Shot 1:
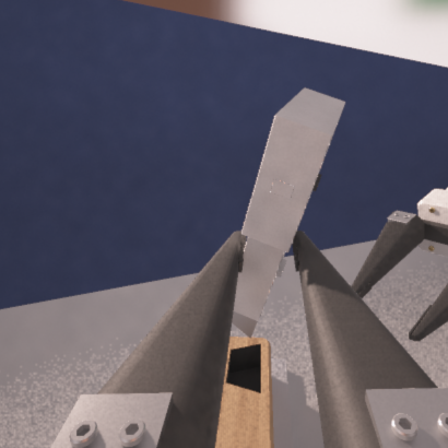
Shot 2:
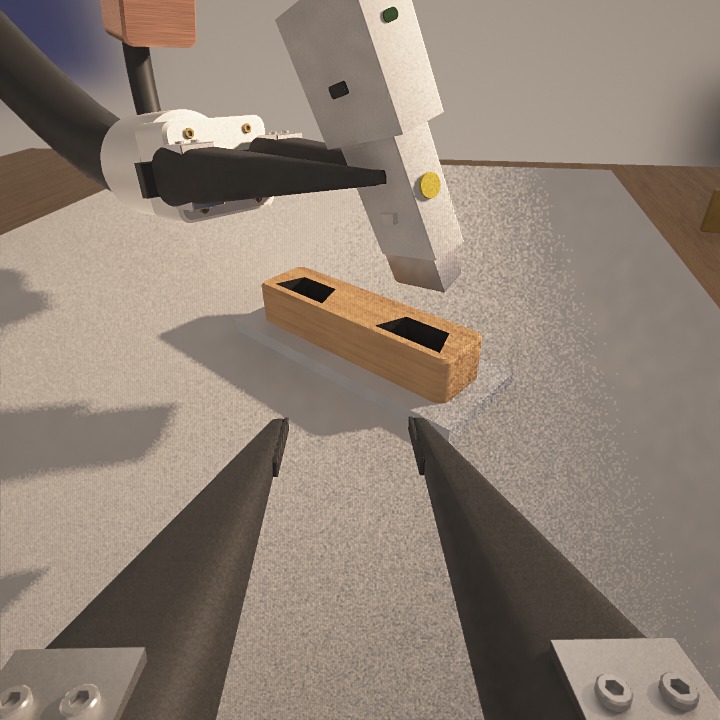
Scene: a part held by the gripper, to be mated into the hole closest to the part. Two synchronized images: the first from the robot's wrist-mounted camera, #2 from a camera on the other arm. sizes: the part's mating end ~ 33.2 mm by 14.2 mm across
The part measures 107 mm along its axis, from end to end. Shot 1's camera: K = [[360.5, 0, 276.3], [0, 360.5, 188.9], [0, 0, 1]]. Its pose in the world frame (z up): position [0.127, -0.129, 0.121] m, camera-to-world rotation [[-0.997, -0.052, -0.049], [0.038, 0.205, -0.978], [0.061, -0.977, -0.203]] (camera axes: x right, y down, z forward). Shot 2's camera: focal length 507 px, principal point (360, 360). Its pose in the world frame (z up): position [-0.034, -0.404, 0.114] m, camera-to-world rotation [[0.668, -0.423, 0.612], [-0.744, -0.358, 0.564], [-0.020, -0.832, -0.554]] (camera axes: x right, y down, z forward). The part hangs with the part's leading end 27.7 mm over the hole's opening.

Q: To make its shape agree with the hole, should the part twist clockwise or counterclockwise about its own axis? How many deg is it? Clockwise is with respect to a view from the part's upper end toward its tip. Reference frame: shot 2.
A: Counterclockwise, 14 deg
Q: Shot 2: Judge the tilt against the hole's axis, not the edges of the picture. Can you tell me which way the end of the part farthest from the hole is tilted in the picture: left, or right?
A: Left
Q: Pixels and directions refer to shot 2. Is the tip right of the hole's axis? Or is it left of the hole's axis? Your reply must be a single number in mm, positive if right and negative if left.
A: 5
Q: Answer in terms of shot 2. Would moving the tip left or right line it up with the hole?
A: Left
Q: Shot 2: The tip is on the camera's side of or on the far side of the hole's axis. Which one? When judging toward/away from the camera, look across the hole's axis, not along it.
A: Camera's side
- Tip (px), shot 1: (247, 308)
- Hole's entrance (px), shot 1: (244, 365)
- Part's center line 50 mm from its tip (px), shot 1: (274, 230)
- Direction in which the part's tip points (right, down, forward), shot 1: [-0.27, 0.84, 0.47]
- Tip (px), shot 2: (431, 279)
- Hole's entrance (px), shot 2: (416, 331)
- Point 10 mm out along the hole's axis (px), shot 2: (417, 312)
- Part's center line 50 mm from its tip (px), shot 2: (390, 161)
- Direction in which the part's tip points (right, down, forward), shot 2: [0.37, 0.80, 0.47]
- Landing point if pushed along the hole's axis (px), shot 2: (427, 336)
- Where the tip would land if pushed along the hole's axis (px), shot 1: (245, 357)
